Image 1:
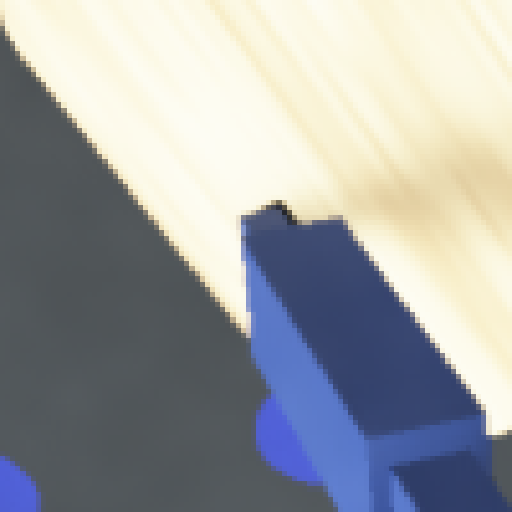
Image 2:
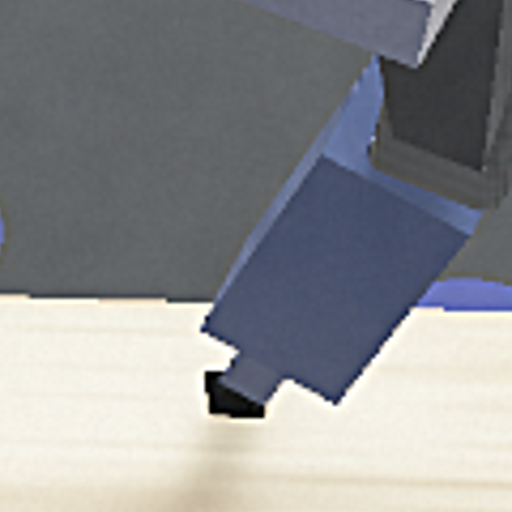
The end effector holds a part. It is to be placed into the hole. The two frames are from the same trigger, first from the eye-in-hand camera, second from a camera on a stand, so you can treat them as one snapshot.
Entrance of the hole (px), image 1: (272, 224)
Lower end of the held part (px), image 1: (259, 229)
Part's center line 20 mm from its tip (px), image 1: (320, 323)
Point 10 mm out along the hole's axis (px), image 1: (269, 294)
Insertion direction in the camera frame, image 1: [-0.03, -0.57, 0.82]
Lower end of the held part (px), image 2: (252, 374)
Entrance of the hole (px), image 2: (235, 394)
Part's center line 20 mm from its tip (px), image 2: (319, 284)
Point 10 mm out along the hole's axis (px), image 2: (255, 306)
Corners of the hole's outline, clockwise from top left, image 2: (202, 370), (261, 372), (268, 418), (208, 416)
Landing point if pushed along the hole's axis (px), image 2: (249, 388)
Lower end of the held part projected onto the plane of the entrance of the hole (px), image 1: (260, 218)
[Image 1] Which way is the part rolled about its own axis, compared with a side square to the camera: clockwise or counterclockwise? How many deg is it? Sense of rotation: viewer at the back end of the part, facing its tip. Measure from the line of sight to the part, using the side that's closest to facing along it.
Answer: Can't tell exactly from this view: probably between 49 deg clockwise and 13 deg clockwise. I'd look again from closer, or from another side.
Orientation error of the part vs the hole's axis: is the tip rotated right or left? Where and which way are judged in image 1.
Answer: Left
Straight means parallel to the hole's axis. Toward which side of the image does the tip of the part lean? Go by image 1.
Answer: Left
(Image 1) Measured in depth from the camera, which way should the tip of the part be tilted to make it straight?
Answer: Toward the camera
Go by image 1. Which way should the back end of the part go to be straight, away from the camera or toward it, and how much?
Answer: Away from the camera, 15 degrees.
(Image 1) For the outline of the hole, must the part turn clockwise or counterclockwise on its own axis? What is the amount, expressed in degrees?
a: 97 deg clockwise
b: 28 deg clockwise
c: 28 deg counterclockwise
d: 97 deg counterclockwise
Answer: c
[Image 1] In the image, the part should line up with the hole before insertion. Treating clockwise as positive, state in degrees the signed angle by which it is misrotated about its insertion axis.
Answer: +28°
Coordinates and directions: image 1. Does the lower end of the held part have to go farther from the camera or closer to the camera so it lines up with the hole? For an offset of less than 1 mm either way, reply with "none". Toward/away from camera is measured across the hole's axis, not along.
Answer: none
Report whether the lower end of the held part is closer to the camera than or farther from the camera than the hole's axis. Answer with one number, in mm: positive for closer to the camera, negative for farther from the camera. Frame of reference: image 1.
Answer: 0.6
